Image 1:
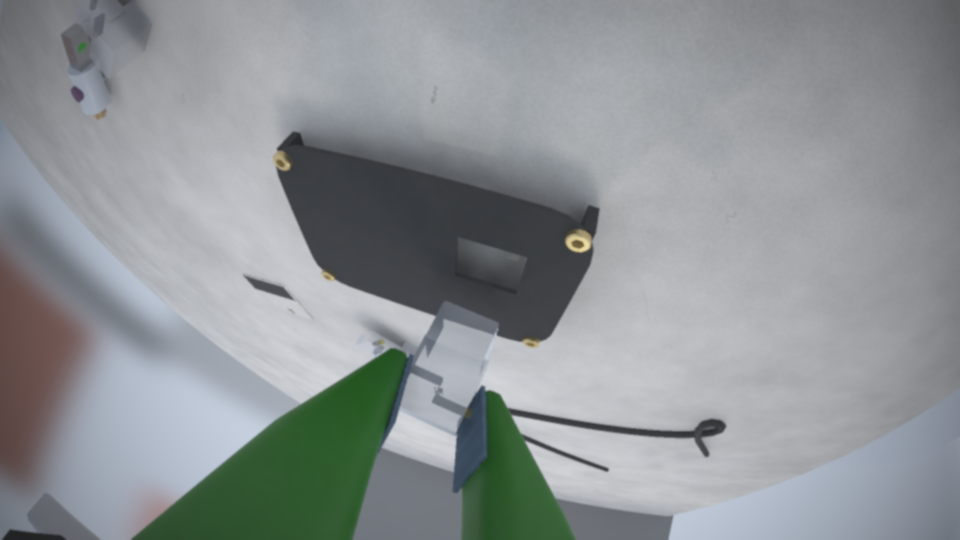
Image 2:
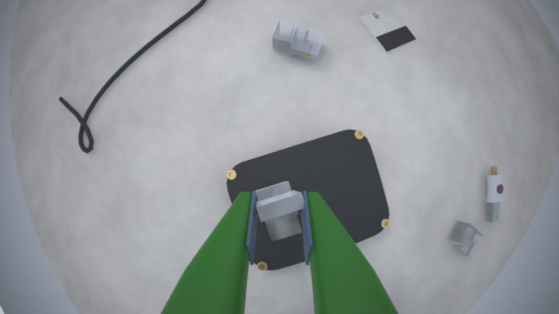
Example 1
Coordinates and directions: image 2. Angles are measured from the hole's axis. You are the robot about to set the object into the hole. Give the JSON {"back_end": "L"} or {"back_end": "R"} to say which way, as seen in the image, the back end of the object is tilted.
{"back_end": "R"}
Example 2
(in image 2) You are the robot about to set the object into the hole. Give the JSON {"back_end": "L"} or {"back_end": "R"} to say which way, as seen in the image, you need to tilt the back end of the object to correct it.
{"back_end": "L"}
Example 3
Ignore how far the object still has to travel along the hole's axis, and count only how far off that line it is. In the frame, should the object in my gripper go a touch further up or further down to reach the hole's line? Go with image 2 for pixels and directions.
down
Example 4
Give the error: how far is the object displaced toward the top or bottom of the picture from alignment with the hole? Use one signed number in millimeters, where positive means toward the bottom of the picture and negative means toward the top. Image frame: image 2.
-14.8 mm
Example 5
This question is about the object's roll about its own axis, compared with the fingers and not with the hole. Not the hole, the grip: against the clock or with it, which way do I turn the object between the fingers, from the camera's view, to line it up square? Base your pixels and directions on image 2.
with
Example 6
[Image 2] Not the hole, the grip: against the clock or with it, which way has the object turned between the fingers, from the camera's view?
against
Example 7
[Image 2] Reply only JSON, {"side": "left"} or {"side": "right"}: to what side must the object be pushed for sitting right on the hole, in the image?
{"side": "right"}
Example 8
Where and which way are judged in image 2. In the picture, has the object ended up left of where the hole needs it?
Yes
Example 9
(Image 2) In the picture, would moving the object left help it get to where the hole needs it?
No
